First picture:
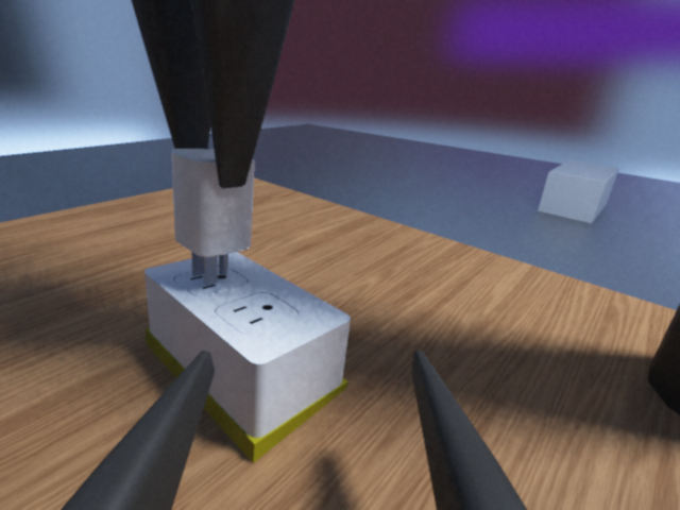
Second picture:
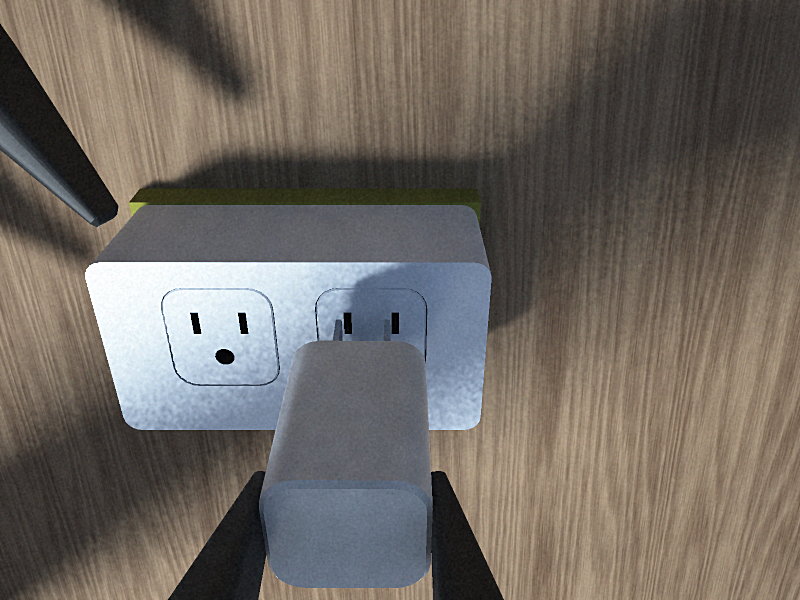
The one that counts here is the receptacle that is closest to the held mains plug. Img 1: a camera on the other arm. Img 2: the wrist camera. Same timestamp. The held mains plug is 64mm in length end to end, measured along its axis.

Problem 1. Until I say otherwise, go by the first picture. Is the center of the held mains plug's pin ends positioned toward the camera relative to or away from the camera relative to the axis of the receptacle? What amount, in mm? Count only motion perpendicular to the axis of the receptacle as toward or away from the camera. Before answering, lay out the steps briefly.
The first picture: leading end at (213, 276), receptacle at (211, 279)
The second picture: leading end at (364, 344), receptacle at (371, 339)
Let g be the gap along the axis, d the offset away from the first picture's camera, and s the offset to the right in the first picture
s ≈ 1.0 mm
In the first picture it looks 1.4 mm out along the axis: 0.9 g + 0.44 d = 1.4
In the second picture it looks -2.0 mm across the axis (right is positive): 0.91 d - 0.42 s = -2.0
Solving: g = 2.4 mm, d = -1.7 mm
Answer: Toward, 1.7 mm
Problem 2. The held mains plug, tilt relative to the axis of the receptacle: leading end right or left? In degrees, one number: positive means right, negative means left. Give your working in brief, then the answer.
Leading end at (213, 276)
50 mm back along its center line: (213, 182)
If it were straight, that would be at (211, 182)
The difference has a component of 2.1 px right
At about 2.2 px/mm, that's 2.1 / 2.2 = 1.0 mm
Its back end leans asin(1.0 / 50) = 1° that way, so its leading end points left
Answer: -1
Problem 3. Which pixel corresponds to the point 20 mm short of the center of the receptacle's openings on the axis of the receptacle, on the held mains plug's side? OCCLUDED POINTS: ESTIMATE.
(210, 244)
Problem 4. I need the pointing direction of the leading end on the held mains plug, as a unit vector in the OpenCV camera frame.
[-0.12, 0.93, 0.36]
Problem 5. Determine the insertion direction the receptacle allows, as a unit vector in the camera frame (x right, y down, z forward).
[-0.11, 0.92, 0.37]
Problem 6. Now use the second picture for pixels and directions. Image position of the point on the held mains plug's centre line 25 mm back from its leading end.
(358, 405)
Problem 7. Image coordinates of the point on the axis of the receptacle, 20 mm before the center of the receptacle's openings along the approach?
(369, 384)
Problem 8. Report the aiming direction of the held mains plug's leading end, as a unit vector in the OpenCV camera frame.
[0.00, -0.53, 0.85]
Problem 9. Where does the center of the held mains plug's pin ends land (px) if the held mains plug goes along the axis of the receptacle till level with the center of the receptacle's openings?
(364, 339)
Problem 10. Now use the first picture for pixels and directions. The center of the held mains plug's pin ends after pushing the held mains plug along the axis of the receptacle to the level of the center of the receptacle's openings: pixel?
(213, 281)
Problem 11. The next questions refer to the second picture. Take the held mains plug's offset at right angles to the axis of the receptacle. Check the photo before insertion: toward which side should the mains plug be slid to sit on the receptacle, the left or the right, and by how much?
The right, 2.0 mm
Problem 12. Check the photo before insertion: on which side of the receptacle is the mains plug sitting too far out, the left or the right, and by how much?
The left, 2.0 mm
